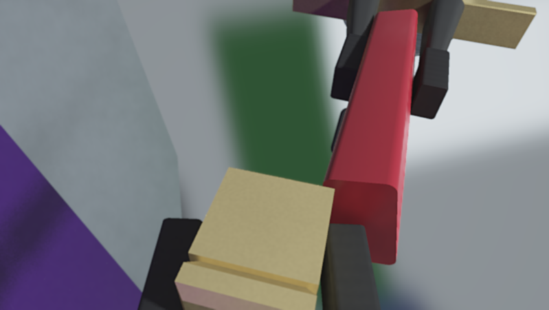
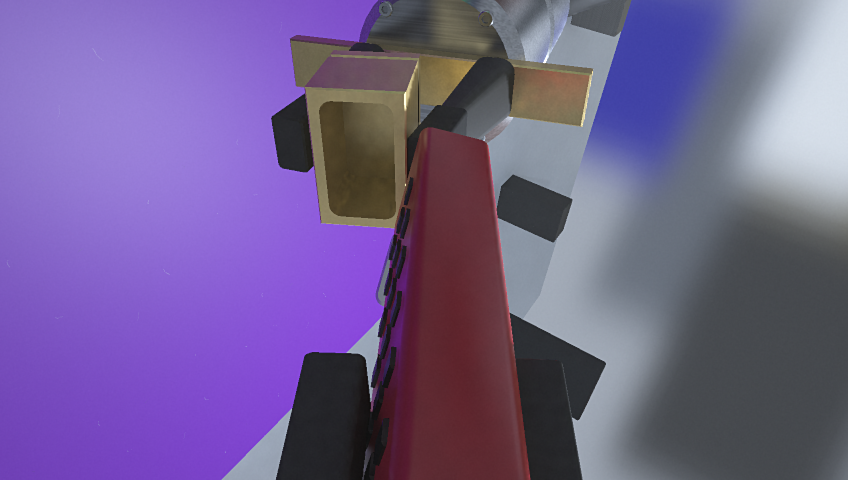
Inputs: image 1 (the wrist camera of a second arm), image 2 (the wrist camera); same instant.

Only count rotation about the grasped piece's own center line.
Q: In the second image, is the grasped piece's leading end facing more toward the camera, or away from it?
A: Away
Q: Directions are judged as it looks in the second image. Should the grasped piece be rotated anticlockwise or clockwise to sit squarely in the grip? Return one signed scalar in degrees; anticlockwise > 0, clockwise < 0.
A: 14
